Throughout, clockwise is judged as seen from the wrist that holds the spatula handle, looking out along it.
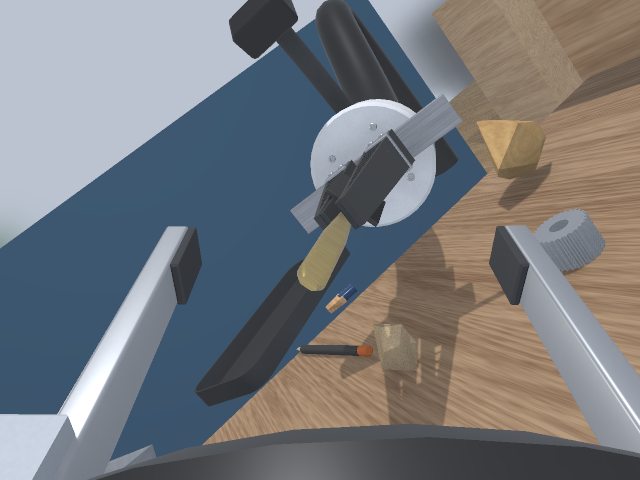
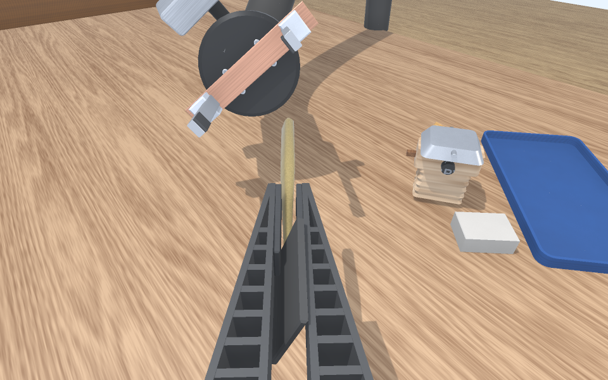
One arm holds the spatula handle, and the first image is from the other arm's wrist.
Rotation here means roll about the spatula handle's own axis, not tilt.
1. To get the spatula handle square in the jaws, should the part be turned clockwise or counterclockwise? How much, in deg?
18° counterclockwise

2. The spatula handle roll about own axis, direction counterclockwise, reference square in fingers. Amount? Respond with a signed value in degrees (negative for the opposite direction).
-18

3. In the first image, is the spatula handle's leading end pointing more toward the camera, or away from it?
toward
